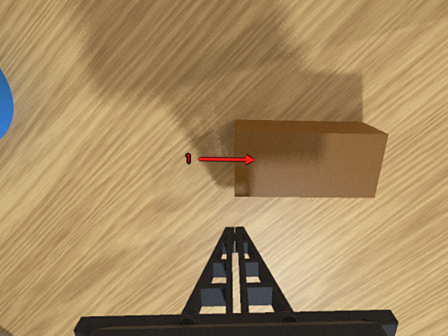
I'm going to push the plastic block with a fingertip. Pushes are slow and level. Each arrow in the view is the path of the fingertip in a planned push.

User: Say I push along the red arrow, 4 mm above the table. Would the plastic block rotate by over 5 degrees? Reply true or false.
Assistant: false
